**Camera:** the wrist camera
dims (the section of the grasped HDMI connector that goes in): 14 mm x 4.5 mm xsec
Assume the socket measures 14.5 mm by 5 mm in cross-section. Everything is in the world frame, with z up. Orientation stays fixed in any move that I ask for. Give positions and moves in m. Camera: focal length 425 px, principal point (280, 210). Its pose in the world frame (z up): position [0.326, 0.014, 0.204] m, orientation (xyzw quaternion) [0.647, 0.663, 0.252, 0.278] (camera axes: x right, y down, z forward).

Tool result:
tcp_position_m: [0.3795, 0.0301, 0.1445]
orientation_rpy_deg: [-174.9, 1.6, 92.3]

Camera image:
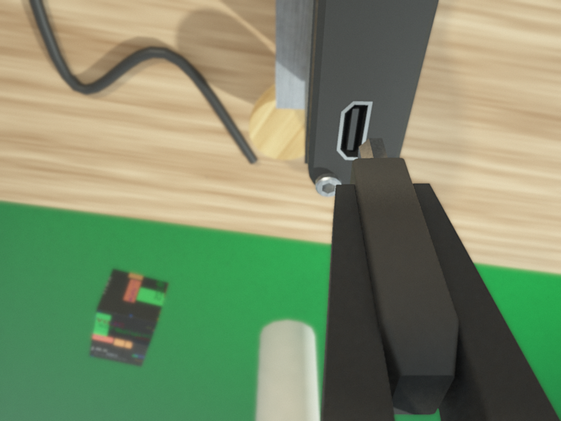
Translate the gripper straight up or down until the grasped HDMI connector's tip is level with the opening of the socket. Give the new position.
[0.3795, 0.0301, 0.1337]
